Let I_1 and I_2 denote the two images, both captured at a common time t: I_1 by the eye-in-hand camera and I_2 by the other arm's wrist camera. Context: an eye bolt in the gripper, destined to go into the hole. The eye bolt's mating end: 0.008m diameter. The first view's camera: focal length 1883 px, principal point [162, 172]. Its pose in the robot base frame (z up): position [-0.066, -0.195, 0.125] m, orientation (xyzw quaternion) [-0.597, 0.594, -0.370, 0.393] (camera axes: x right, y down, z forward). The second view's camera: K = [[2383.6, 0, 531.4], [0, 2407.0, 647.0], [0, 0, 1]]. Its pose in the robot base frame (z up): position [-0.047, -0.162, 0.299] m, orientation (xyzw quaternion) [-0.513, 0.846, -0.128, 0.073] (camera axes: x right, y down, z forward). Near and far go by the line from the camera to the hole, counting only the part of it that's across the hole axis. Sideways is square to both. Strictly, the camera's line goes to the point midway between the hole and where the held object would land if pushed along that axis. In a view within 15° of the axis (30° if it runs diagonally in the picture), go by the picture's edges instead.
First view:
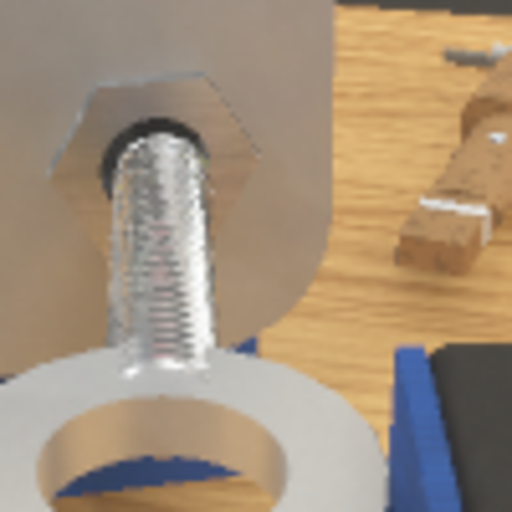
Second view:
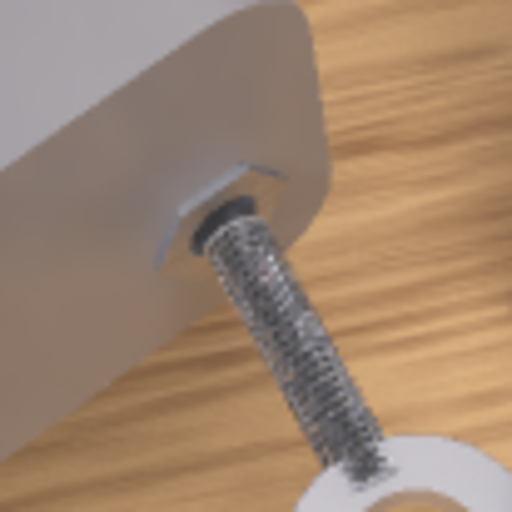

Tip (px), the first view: [162, 176]
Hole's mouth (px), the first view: [155, 169]
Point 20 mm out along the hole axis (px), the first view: [203, 280]
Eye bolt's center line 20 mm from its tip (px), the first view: [162, 305]
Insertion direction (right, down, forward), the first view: [-0.18, -0.41, 0.90]
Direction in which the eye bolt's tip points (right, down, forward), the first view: [0.00, -0.47, 0.89]
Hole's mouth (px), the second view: [223, 226]
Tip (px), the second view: [234, 235]
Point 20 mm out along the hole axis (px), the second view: [334, 357]
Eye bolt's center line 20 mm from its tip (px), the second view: [318, 388]
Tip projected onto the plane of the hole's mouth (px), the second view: [225, 224]
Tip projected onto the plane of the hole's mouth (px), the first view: [158, 167]

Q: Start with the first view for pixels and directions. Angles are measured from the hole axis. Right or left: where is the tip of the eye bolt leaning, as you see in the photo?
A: right

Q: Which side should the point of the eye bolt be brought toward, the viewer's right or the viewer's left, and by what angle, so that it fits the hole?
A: The viewer's left, 11°

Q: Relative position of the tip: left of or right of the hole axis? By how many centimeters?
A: 0.0 cm
